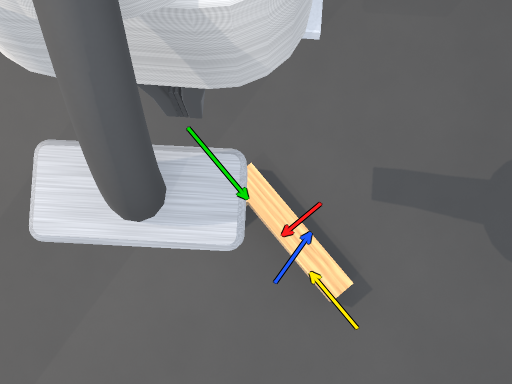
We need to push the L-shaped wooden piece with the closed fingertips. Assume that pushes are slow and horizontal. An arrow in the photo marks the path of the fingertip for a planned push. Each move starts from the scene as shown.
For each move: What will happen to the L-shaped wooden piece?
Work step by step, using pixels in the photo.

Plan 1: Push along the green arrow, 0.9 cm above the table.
Center of mass: [270, 226]
Path: [188, 128] to [246, 197]
The line of the push goes through the center of mass.
That leaves almost no lever to turn it.
Answer: It slides along with almost no turn.

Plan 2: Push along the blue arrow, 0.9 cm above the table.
Center of mass: [270, 226]
Path: [275, 282] to [309, 233]
Looking along the push, its line passes 2.2 cm right of the center of mass.
Pushing on the right turns it counterclockwise.
Answer: It slides, and turns counterclockwise by about 30° (seen from above).
